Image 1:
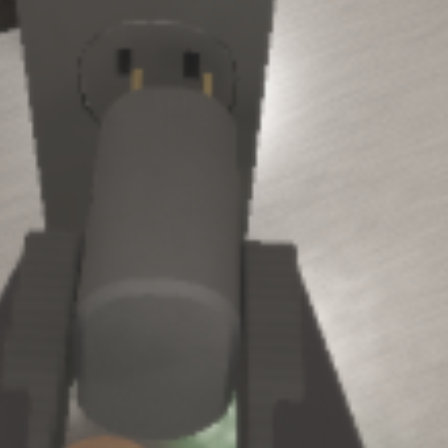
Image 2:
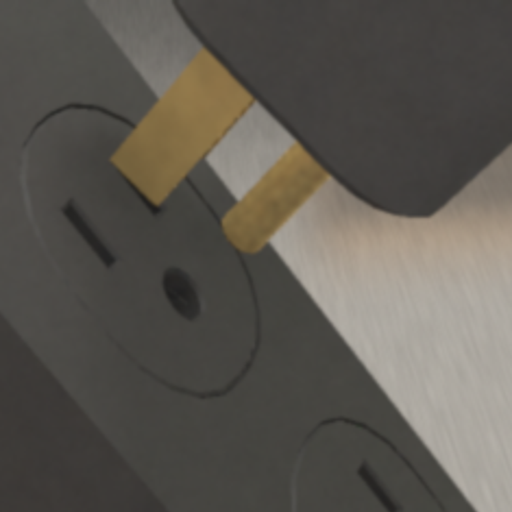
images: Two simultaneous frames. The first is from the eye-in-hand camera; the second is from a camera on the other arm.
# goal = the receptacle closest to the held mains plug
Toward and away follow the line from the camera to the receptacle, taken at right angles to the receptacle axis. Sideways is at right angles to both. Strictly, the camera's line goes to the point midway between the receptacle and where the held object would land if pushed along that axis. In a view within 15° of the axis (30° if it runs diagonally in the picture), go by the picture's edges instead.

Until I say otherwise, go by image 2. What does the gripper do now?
Swing the held mains plug's rear end 9 deg down in the image, pivoting on its tip. Shift the held mains plug 1.4 mm down in the image and 2.5 mm toward the camera. Then guide it straight in.
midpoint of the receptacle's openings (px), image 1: [158, 84]
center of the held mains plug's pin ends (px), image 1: [170, 105]
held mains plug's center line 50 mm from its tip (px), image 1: [159, 304]
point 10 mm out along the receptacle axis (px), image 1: [155, 122]
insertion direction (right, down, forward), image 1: [-0.01, -0.76, 0.65]
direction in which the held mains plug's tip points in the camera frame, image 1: [-0.02, -0.64, 0.77]
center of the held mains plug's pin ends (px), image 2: [196, 195]
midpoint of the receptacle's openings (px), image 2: [148, 249]
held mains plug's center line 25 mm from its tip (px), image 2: [362, 13]
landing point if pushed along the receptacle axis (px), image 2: [150, 230]
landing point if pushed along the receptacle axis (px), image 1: [171, 81]
